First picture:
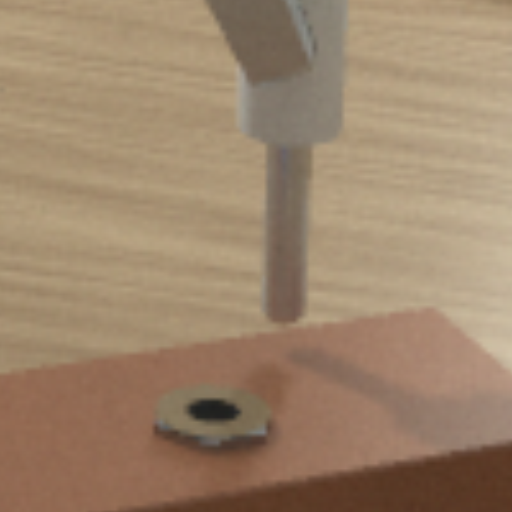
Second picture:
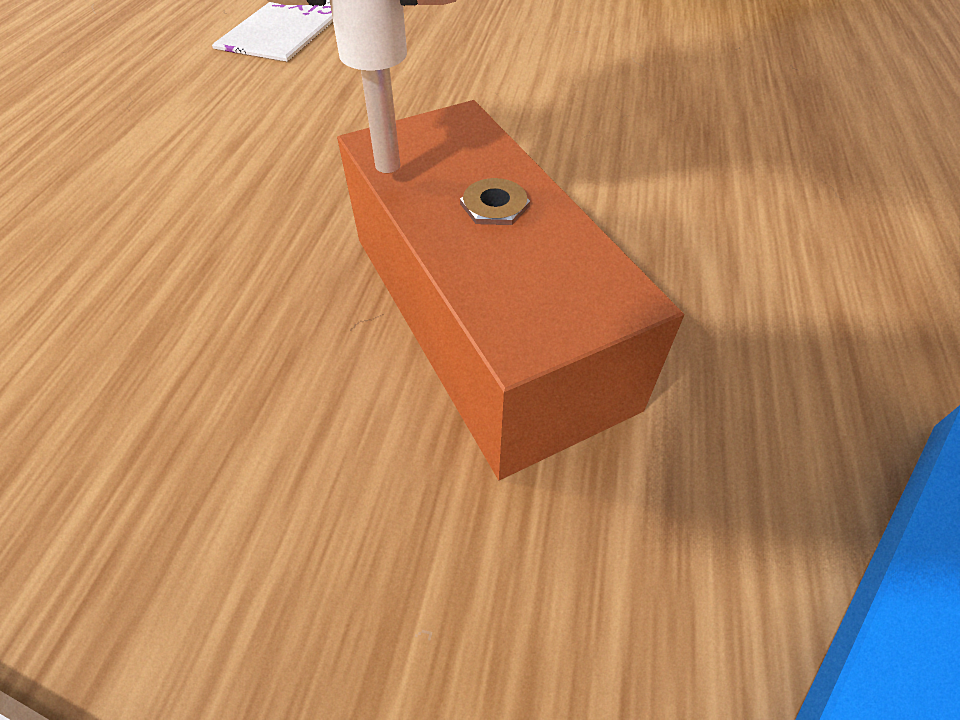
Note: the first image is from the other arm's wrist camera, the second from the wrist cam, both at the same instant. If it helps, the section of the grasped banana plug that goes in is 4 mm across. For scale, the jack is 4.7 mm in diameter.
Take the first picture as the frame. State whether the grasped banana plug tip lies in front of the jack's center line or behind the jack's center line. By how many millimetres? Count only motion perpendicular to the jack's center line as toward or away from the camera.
17.0 mm behind
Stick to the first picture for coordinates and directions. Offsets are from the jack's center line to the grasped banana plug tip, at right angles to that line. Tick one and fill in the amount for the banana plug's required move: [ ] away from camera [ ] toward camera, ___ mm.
Toward camera, 17.0 mm
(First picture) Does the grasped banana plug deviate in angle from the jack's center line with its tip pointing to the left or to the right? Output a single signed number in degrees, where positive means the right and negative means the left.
1
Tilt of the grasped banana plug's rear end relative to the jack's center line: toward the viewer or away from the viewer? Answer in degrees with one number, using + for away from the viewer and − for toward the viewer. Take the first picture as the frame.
-1
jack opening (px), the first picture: [212, 411]
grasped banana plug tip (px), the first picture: [283, 317]
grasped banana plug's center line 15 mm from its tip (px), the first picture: [288, 159]
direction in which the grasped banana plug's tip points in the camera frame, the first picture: [-0.07, 0.79, 0.60]
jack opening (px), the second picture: [495, 197]
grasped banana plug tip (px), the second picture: [388, 168]
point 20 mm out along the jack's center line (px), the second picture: [498, 68]
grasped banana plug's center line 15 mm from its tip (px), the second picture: [376, 75]
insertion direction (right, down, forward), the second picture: [0.00, 0.61, 0.79]
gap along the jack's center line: 1.3 mm
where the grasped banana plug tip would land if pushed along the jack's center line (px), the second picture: [389, 175]
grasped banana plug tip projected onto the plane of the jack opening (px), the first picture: [282, 331]
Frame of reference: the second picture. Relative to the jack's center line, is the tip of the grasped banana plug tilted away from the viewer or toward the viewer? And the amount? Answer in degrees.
1 degree away
